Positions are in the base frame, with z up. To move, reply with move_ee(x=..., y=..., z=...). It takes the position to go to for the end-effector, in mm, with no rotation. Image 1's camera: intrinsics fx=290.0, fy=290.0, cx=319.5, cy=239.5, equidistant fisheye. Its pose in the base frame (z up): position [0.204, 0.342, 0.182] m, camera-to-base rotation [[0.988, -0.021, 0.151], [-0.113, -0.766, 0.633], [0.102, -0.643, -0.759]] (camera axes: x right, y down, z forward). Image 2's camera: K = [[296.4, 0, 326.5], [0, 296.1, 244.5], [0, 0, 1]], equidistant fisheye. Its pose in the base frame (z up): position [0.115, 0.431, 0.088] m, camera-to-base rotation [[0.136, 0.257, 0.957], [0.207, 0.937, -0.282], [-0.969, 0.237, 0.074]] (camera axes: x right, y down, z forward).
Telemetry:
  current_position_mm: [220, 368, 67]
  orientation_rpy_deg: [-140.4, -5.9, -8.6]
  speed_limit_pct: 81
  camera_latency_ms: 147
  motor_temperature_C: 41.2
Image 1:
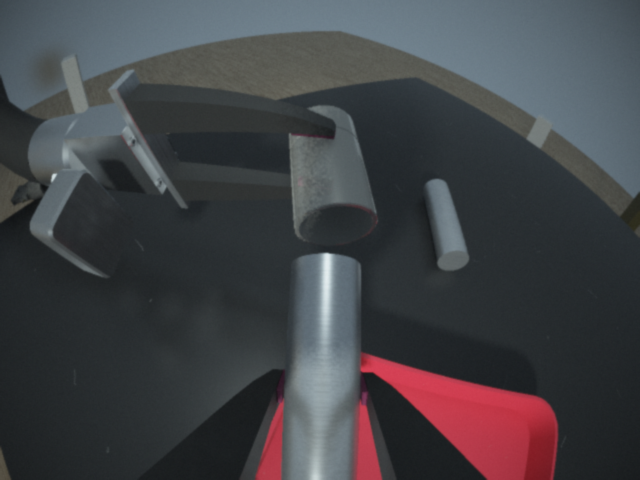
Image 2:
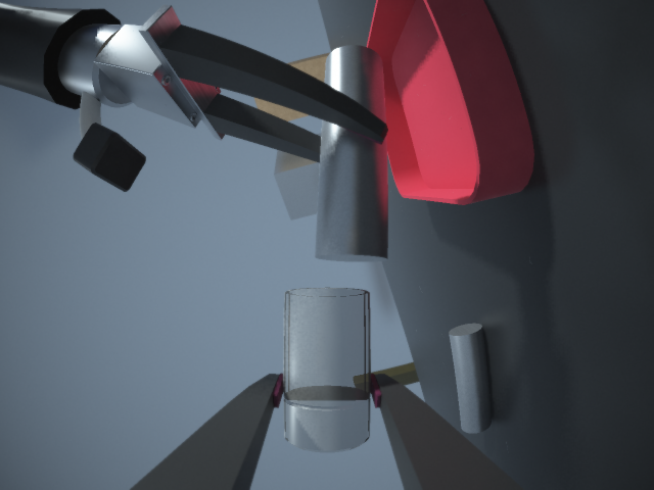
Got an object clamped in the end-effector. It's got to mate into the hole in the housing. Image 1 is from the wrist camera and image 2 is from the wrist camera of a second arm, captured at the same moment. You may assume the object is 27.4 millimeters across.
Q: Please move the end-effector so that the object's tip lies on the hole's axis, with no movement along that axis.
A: move_ee(x=224, y=366, z=77)
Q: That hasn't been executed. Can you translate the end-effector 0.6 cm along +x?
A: move_ee(x=226, y=368, z=67)
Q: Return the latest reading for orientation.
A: [-140.4, -5.9, -8.6]
